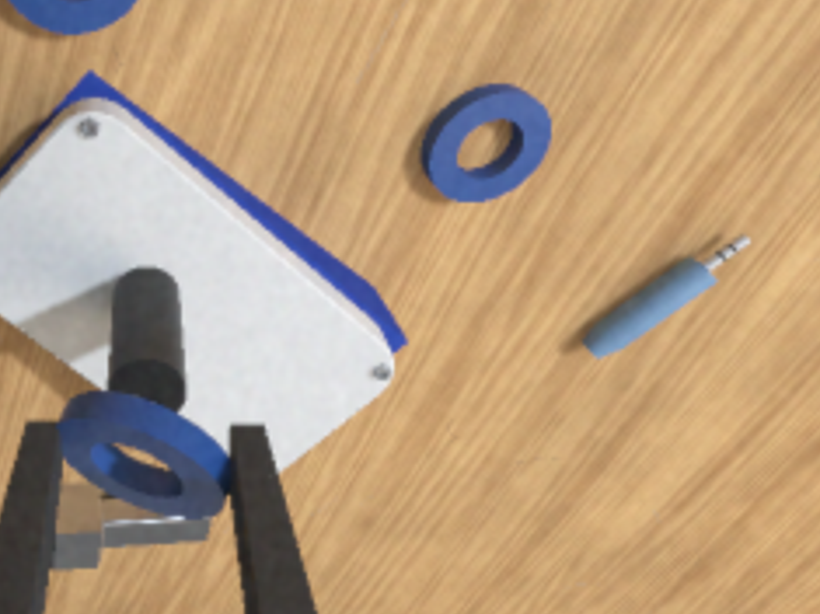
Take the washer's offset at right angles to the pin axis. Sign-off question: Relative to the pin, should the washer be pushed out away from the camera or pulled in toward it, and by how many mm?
Out away from the camera, 2.7 mm

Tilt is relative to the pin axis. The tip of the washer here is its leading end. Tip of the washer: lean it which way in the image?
Left

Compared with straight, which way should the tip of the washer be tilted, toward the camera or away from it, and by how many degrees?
Away from the camera, 24°

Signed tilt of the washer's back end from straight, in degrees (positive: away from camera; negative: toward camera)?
+24°

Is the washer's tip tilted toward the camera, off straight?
Yes.
